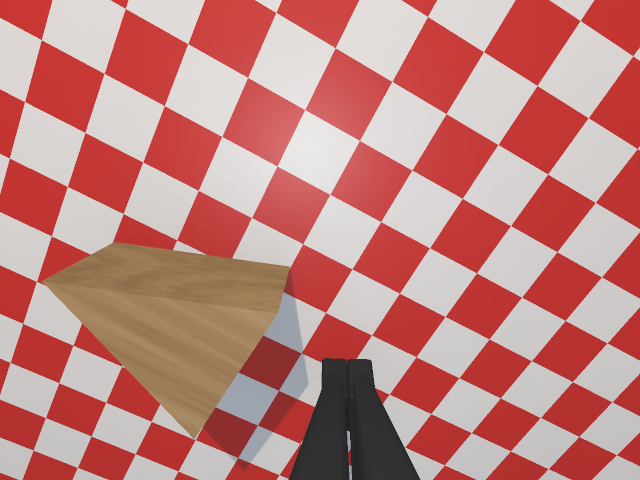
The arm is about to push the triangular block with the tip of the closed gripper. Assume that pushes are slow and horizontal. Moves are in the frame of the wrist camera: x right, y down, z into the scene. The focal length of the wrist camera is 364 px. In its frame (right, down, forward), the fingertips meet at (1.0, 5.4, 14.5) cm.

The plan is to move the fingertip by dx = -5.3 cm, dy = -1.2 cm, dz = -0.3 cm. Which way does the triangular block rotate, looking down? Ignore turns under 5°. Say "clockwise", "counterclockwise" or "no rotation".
clockwise

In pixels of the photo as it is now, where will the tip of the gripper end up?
(211, 348)

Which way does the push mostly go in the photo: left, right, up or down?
left

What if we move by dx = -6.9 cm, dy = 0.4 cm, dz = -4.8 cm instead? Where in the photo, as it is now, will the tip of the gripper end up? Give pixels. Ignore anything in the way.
(98, 458)
